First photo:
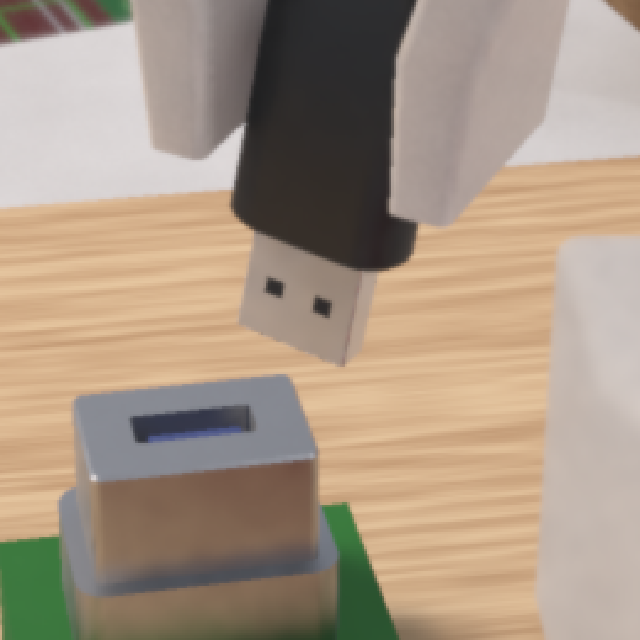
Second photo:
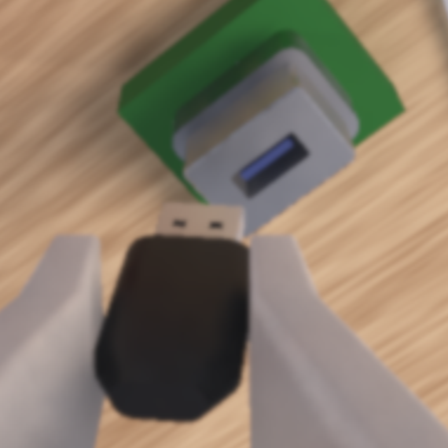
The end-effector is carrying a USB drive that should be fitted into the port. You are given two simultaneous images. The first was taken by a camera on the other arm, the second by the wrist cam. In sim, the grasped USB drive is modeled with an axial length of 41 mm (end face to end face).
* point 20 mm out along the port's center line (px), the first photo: (189, 254)
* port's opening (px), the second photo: (270, 166)
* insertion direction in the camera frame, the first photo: [0.02, 0.88, 0.47]
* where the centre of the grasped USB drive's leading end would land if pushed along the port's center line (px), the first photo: (298, 437)

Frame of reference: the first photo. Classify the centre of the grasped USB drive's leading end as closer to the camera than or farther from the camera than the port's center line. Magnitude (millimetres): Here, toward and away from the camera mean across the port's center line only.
closer, 2.7 mm

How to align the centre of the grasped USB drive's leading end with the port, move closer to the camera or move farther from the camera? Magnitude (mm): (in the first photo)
farther, 2.7 mm
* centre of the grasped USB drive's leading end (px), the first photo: (298, 338)
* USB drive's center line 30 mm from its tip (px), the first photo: (353, 65)
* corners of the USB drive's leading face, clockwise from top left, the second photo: (162, 201), (243, 205), (243, 231), (164, 226)
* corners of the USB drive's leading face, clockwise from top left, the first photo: (235, 325), (256, 308), (362, 351), (342, 369)
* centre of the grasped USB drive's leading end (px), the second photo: (203, 216)

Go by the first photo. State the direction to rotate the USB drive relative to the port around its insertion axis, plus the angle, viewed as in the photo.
counterclockwise, 38.8°

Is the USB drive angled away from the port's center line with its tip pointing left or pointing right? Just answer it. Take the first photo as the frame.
left
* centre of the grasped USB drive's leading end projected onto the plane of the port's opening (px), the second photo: (202, 183)
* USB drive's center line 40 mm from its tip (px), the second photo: (159, 398)
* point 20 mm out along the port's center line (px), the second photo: (279, 223)
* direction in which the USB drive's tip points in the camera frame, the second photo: [0.11, -0.52, 0.84]
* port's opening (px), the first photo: (193, 423)

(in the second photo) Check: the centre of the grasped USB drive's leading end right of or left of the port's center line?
left

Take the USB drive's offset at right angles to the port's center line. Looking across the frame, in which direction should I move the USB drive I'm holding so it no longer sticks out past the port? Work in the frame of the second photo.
To the right.

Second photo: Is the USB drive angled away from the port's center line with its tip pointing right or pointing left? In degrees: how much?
right, 8.4 degrees

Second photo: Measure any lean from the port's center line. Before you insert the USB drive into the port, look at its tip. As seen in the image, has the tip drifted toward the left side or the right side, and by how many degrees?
The right side, 8.4 degrees
